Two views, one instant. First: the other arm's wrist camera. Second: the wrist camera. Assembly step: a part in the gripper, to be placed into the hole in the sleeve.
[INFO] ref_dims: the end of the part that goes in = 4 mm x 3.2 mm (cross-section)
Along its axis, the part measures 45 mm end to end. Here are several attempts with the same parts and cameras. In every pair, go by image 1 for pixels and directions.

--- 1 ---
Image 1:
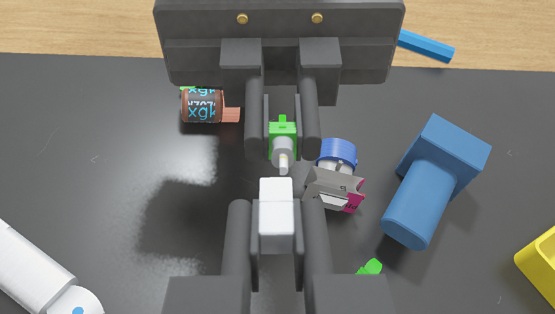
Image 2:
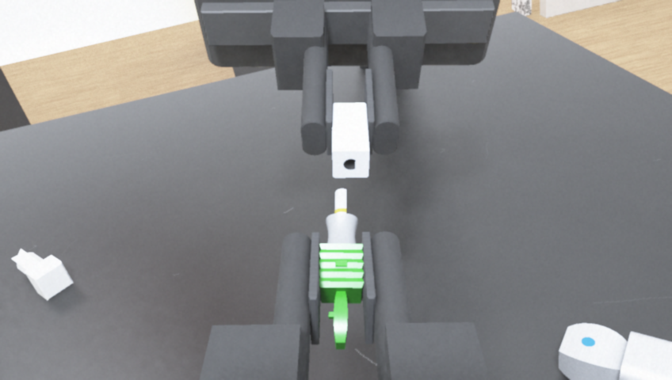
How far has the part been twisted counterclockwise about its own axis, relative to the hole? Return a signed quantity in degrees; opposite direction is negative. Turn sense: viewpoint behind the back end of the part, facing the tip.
0
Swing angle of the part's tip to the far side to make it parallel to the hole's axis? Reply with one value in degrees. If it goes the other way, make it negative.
13
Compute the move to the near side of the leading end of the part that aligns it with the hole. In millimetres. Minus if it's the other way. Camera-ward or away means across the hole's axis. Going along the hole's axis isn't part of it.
1.4

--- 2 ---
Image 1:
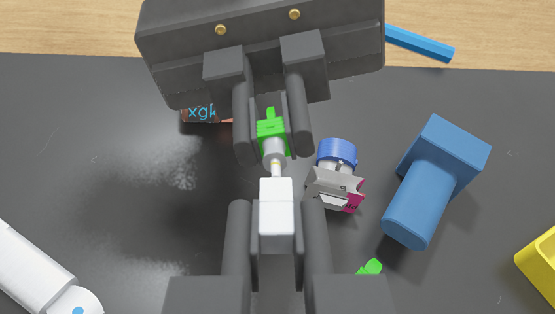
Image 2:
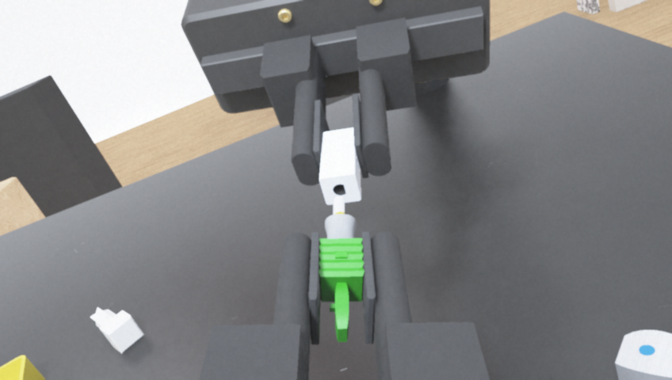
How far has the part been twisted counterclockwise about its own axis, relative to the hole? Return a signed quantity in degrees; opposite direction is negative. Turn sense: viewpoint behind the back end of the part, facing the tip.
-11
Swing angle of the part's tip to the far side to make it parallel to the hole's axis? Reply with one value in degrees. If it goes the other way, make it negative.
4
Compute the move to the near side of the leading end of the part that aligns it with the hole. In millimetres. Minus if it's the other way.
0.0

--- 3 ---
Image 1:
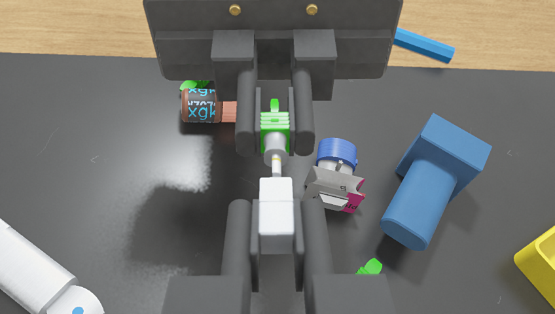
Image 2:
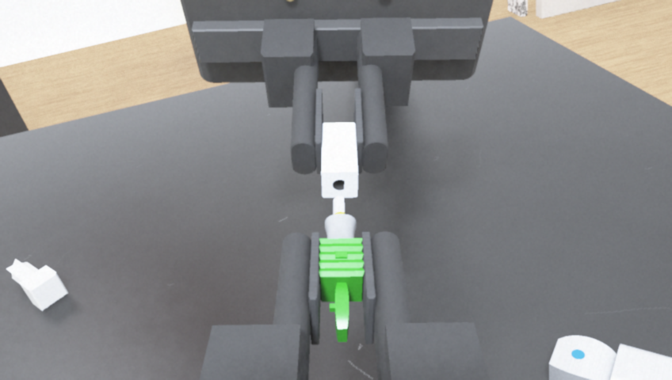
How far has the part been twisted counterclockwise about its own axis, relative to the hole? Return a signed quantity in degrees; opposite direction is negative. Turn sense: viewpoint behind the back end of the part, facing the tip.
0
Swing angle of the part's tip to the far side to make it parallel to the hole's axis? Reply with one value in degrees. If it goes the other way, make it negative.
0
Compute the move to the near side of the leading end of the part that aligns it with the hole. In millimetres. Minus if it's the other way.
0.0

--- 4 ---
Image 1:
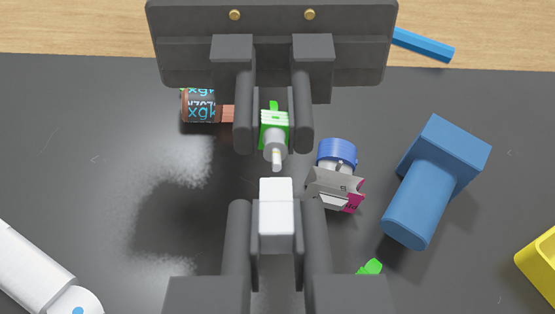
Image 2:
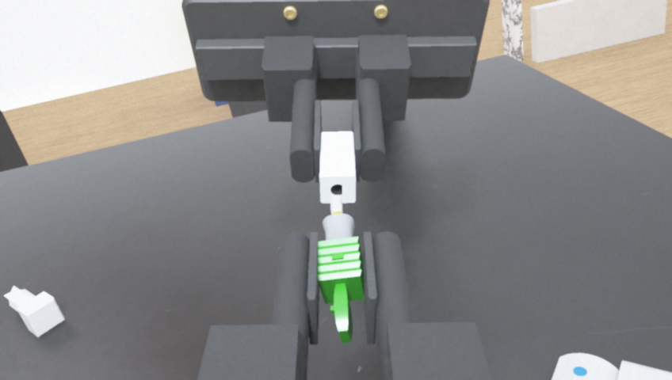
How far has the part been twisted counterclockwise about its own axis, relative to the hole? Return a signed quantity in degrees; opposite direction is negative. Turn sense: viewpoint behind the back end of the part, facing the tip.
8
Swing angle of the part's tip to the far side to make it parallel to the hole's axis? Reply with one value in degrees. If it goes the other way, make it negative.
6
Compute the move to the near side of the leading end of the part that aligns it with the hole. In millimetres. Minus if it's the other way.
-2.9

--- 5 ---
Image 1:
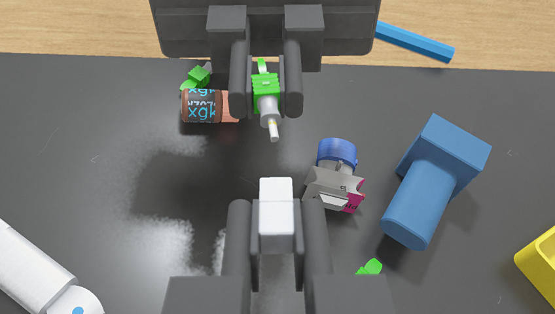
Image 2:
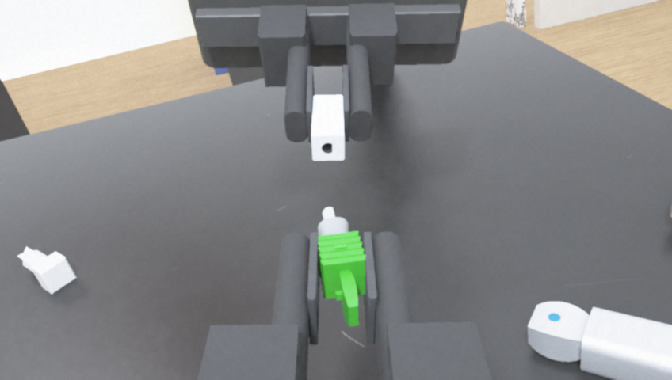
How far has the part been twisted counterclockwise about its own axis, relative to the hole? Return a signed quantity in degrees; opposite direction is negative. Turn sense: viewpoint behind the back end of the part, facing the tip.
1
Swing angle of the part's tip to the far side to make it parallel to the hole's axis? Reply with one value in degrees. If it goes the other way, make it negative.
-13
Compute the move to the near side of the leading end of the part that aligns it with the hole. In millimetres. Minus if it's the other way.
1.3

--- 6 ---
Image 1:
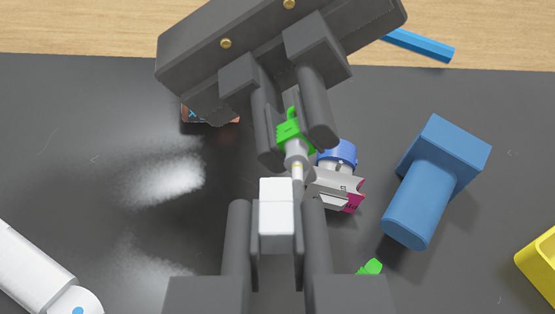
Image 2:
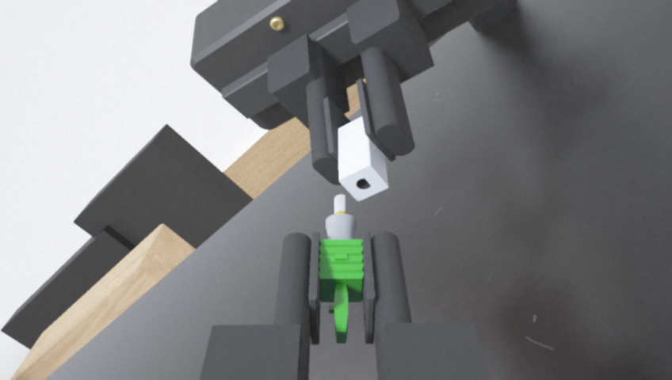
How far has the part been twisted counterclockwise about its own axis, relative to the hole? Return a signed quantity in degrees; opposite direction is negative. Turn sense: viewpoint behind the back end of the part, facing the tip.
-33
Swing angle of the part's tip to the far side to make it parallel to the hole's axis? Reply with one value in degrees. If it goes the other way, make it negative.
2
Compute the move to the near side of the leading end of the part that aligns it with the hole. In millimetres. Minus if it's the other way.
-0.2
